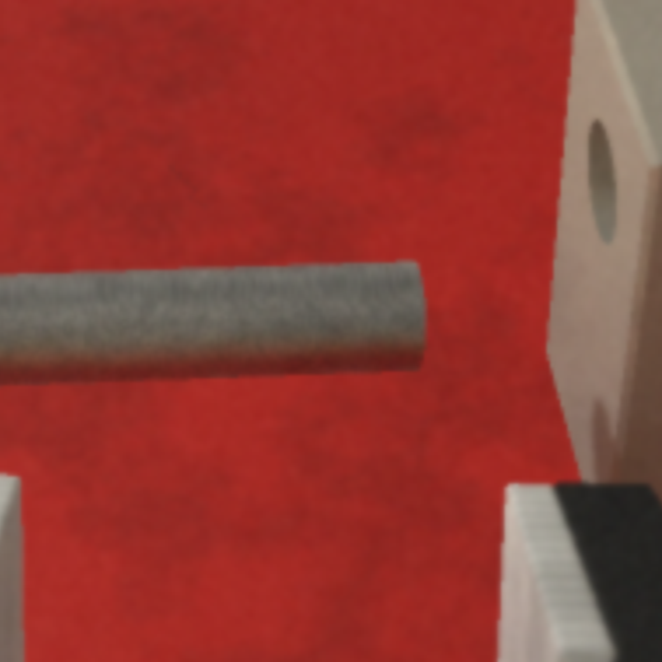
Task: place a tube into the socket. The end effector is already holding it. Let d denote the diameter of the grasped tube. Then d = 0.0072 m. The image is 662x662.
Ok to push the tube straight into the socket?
No. Tilt the tube's back end 4° toward the bottom of the picture and 4° further from the camera, pivoting on its tip. Shift the tube 7 mm toward the top of the picture and 7 mm nearer to the camera. Then push it straight in.
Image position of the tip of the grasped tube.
(415, 315)
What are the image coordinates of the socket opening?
(601, 182)
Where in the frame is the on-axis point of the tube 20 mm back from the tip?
(110, 326)
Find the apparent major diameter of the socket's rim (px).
126 px
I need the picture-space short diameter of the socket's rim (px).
27 px
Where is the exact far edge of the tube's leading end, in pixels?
(405, 315)
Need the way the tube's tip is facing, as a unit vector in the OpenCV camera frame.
[1.00, -0.03, 0.09]
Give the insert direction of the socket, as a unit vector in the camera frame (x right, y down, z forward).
[0.99, -0.10, 0.02]
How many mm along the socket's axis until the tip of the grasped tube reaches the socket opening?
12 mm
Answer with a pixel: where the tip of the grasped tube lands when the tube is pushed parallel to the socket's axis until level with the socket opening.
(591, 298)
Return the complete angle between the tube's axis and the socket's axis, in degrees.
5°
